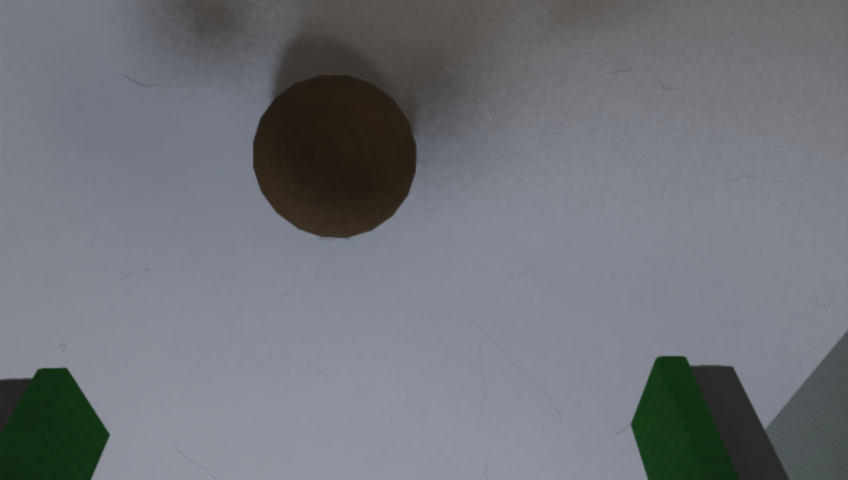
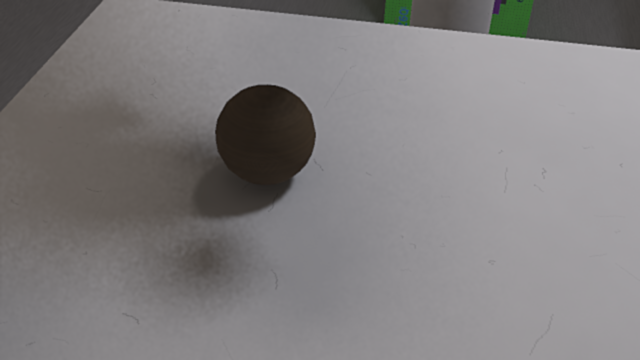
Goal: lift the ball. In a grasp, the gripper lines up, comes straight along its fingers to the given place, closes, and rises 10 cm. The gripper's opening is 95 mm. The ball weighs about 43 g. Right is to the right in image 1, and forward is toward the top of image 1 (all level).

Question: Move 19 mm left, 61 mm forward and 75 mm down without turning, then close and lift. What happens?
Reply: It slips out of the fingers as they lift.
